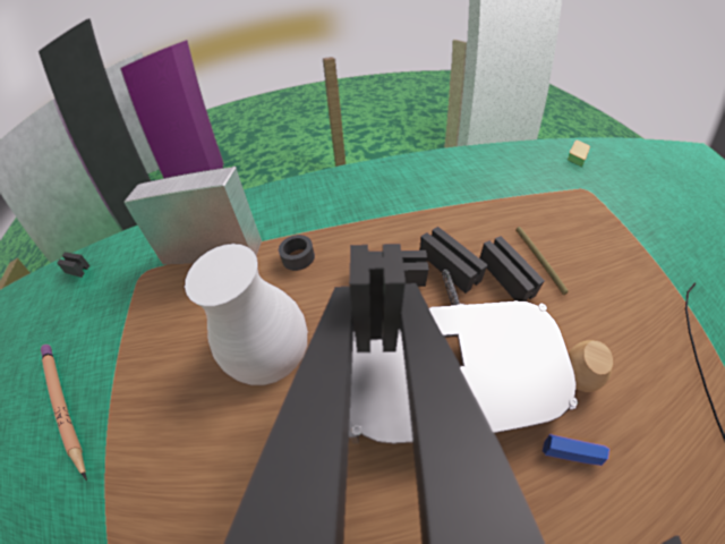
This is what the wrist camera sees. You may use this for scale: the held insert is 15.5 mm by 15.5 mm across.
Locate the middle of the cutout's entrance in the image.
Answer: (443, 350)

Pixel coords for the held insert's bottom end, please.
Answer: (376, 335)

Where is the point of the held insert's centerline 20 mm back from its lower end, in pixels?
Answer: (376, 307)

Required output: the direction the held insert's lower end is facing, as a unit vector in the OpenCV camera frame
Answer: [0.03, 0.66, 0.75]

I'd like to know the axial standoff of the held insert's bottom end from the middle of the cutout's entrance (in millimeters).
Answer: 17

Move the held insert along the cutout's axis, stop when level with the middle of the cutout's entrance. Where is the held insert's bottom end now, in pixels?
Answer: (376, 353)

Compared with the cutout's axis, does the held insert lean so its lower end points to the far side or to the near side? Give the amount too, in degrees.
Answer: 0.4° to the near side

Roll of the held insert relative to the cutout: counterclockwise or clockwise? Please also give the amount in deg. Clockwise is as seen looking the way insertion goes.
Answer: 0.2° clockwise
